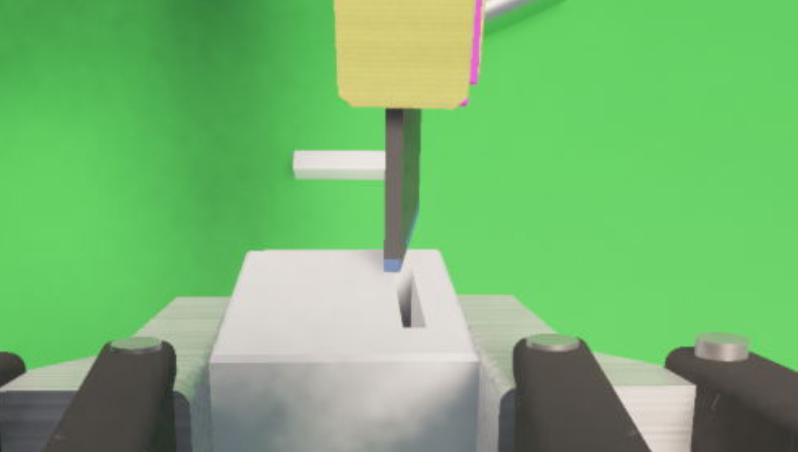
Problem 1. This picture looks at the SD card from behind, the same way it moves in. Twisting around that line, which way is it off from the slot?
Clockwise.
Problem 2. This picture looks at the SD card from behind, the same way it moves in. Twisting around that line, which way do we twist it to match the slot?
Counterclockwise.
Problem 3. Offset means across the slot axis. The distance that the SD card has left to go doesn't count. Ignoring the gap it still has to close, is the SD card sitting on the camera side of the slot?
No
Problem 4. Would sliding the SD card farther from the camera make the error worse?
Yes
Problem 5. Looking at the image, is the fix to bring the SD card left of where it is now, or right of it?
The fix is to bring it right.
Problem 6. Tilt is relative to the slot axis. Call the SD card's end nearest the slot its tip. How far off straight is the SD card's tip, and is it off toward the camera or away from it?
6°, away from the camera
